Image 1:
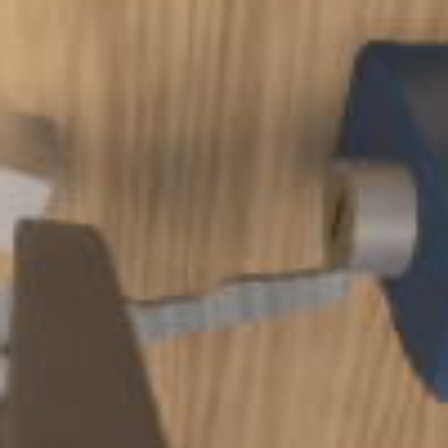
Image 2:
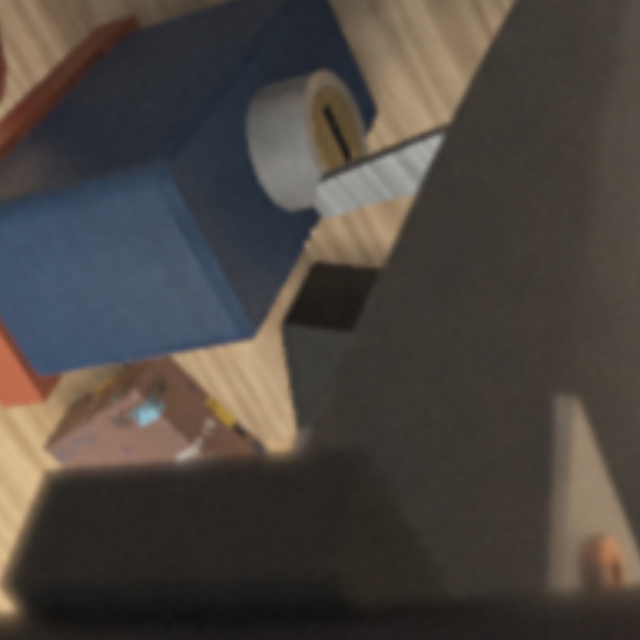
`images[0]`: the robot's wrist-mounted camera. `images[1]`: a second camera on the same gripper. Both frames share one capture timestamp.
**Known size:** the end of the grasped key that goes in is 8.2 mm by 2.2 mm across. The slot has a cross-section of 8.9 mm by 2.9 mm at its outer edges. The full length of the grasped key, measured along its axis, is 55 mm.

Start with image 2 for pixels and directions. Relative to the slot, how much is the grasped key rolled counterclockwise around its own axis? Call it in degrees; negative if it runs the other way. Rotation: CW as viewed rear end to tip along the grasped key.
8
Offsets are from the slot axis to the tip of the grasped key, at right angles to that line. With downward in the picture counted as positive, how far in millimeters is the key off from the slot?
+9 mm
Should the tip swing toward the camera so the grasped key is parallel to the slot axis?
Yes
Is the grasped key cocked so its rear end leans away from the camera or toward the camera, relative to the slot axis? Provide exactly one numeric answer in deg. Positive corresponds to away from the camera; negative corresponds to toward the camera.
-10
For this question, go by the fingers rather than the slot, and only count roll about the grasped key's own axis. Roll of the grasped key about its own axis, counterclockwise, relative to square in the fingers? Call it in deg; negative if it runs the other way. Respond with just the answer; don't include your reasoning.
1
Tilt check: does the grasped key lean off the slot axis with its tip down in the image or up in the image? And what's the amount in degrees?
Down, 7°
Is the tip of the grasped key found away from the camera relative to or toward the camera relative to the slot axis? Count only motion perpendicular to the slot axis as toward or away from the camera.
Toward
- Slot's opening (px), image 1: [338, 217]
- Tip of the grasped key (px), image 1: [351, 273]
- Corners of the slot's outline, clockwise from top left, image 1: [341, 188], [346, 199], [335, 245], [331, 234]
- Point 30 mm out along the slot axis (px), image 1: [150, 214]
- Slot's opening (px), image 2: [337, 133]
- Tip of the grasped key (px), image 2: [322, 207]
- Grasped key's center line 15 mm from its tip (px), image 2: [411, 172]
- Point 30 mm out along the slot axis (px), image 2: [533, 84]
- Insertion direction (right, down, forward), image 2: [-0.93, 0.22, 0.28]
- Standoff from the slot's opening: 3 mm
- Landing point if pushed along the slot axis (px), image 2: [305, 211]
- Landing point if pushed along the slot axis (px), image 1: [369, 273]
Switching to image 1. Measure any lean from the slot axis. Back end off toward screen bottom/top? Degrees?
Toward screen bottom, 12°
